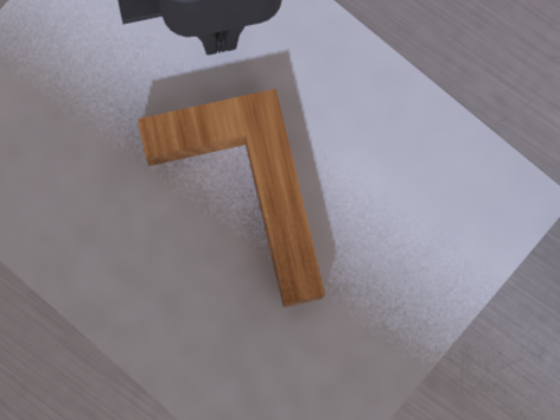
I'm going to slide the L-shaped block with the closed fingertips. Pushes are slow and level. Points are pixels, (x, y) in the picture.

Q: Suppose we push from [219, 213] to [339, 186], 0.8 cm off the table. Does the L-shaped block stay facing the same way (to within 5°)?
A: No
